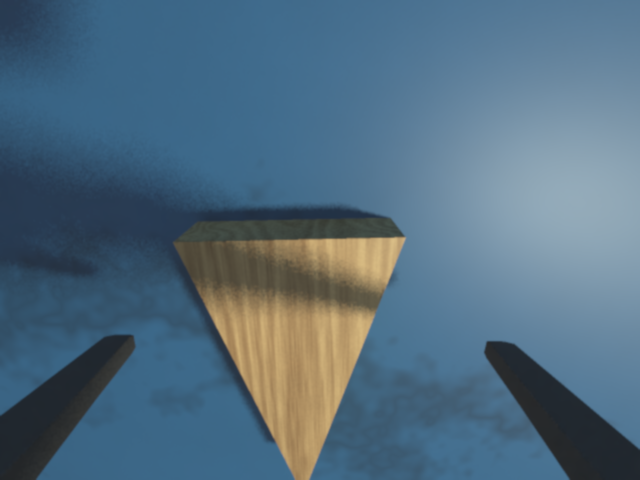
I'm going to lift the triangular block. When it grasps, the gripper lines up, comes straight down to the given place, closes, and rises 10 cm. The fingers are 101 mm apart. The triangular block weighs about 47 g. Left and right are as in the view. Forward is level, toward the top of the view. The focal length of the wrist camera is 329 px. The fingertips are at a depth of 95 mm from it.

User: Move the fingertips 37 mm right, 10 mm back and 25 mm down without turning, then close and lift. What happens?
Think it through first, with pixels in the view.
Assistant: Open fingertips: [276, 321] and [546, 326]
Their height above the table: 7 mm
Way in: a finger hits the triangular block at [270, 339].
Answer: A finger hits the triangular block on the way in.

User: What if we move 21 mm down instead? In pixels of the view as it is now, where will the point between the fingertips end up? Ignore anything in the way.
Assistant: [312, 306]

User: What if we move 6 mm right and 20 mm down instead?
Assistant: [331, 308]

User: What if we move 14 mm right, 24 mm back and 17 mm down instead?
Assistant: [351, 369]
